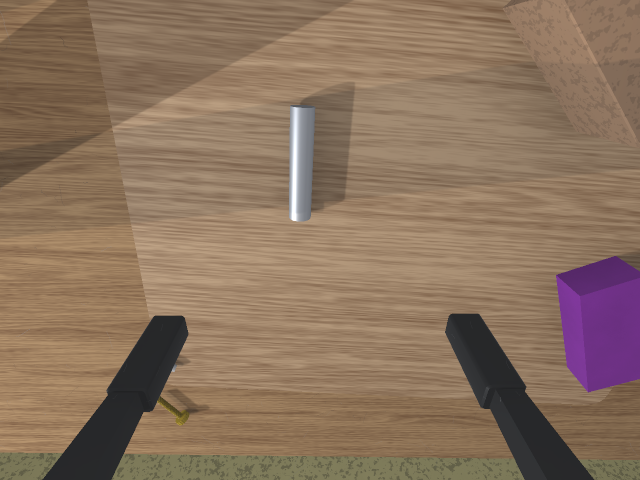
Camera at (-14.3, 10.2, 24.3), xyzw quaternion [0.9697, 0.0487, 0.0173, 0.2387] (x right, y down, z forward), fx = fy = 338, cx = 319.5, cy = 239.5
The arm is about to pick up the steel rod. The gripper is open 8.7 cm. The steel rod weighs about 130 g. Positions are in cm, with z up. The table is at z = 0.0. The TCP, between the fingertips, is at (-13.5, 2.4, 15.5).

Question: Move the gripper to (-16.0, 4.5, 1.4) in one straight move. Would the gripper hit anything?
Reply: No.
